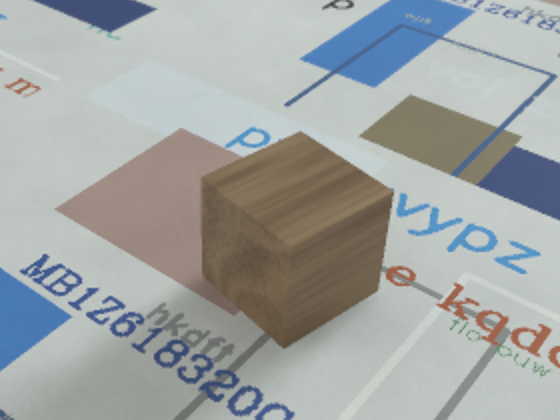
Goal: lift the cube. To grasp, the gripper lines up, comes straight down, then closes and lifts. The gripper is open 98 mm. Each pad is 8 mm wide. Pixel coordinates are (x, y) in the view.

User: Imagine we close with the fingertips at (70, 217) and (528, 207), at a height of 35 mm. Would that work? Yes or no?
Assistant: No
